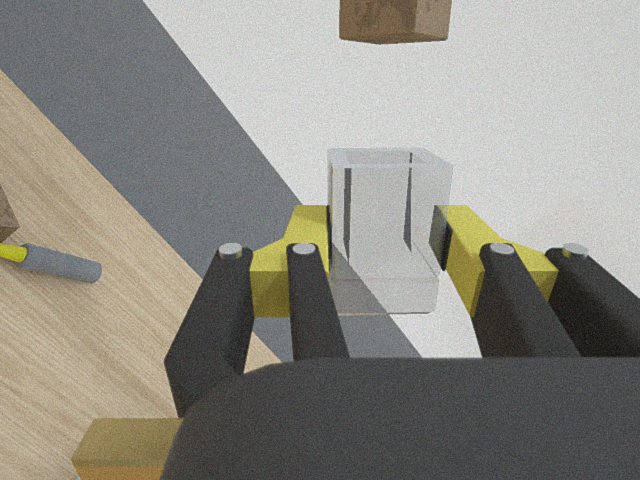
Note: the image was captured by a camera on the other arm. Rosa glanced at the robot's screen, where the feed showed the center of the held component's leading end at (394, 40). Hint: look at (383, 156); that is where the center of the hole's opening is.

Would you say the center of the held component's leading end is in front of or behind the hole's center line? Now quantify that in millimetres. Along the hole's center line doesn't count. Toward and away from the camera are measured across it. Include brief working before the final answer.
Tip at (394, 40), hole at (383, 156)
Gap along the axis ≈ 26.8 mm
Pushed straight in, it lands at (387, 159)
Its miss has a component of 3.3 px toward the viewer
Scale that way ≈ 0.72 px/mm
Offset = 3.3 / 0.72 = 4.6 mm
=> in front, 4.6 mm
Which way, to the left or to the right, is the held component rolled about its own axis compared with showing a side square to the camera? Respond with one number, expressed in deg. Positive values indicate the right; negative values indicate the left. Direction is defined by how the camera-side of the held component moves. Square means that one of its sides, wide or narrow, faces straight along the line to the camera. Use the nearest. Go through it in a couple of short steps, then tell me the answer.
Across its tip, its midline runs from (361, 42) to (430, 38)
Square to the camera, that would run from (356, 41) to (433, 39)
So it's rolled about 27° to the left
=> -27
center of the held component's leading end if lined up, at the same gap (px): (390, 42)
